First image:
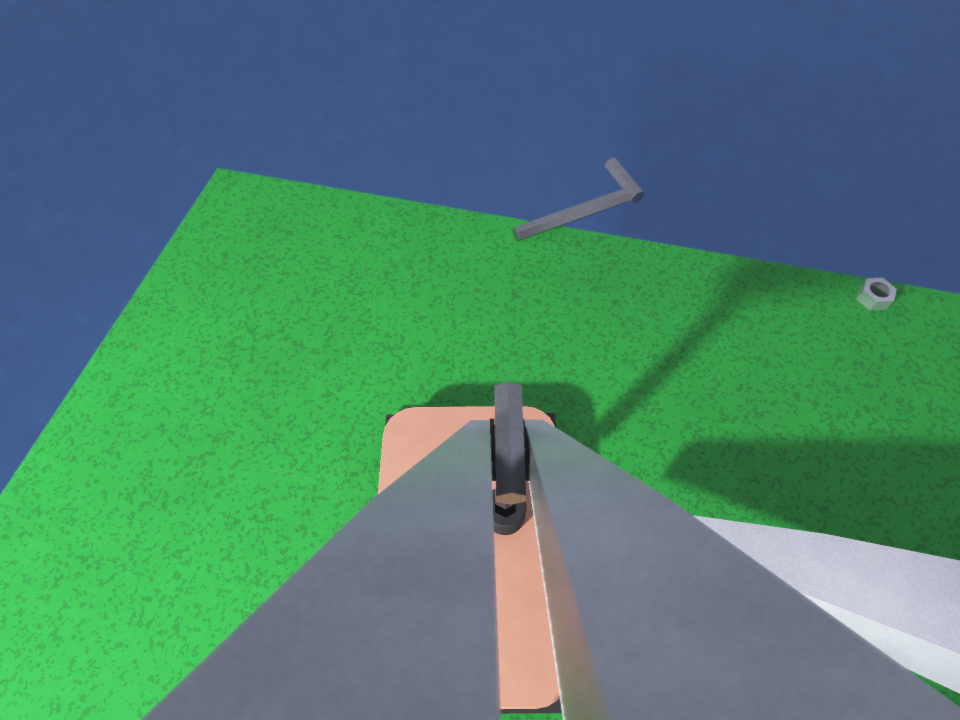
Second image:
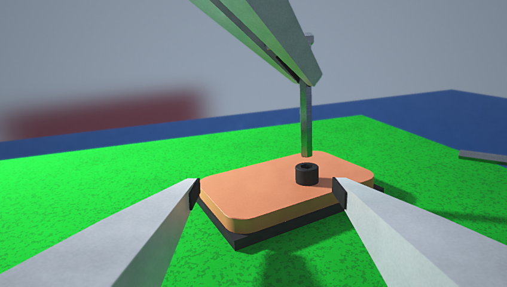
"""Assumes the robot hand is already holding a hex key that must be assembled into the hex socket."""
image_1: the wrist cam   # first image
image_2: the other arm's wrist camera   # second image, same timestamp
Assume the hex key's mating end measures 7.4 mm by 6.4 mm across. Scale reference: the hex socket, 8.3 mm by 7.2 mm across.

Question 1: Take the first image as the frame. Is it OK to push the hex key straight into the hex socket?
Yes. It's lined up and straight, so slide it straight in.

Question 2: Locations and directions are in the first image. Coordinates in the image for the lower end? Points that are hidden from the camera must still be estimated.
(505, 498)

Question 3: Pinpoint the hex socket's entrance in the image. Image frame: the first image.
(505, 505)

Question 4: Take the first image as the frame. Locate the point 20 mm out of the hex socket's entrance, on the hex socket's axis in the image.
(506, 484)

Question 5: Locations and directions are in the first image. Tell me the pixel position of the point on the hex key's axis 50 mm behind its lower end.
(507, 433)

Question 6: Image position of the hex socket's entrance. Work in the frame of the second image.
(306, 166)

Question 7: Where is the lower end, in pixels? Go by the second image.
(306, 155)

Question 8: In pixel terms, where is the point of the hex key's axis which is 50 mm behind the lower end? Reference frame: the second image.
(305, 71)

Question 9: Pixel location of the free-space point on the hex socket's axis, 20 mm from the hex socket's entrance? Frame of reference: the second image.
(306, 134)

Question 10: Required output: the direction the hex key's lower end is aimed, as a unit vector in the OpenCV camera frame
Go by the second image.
[0.06, 0.95, 0.30]

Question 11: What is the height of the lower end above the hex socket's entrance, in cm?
0.67 cm

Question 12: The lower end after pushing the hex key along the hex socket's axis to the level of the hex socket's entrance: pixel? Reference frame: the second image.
(306, 166)

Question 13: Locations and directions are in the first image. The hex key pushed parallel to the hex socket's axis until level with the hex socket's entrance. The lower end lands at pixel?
(504, 505)
